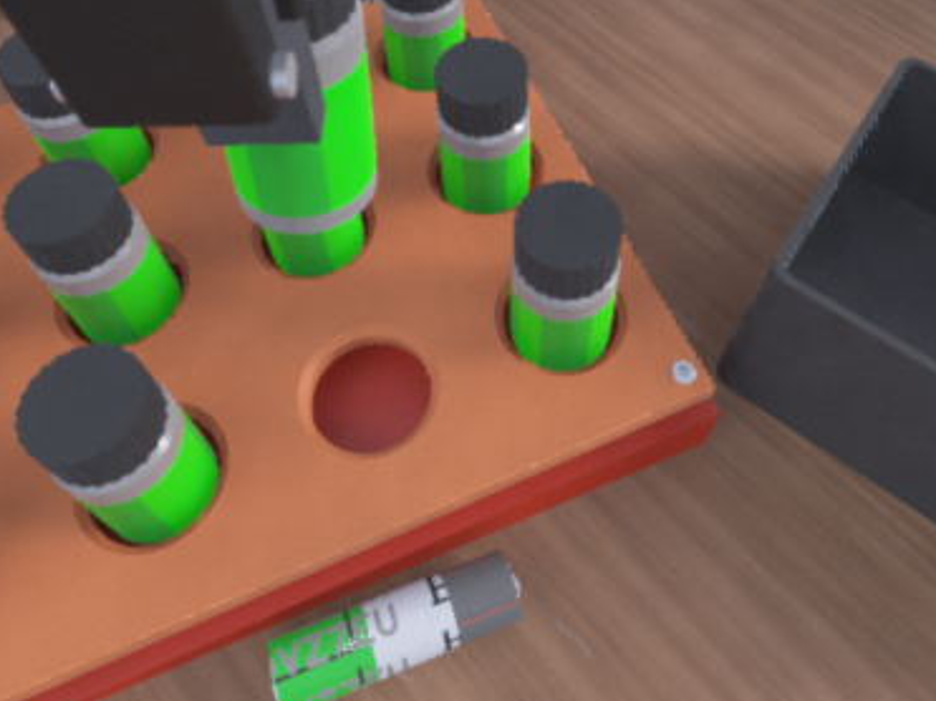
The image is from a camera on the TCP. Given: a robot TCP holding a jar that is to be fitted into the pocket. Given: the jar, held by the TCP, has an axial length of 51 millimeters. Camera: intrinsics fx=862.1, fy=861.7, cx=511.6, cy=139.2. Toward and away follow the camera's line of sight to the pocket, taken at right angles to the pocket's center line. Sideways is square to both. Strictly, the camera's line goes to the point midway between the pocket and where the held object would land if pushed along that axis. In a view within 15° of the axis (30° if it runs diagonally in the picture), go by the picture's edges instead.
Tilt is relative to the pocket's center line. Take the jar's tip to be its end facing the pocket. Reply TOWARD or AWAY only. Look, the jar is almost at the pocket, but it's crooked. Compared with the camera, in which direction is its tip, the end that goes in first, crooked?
TOWARD
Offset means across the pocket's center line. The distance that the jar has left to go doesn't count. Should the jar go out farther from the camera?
No
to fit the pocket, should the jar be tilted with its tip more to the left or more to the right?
right
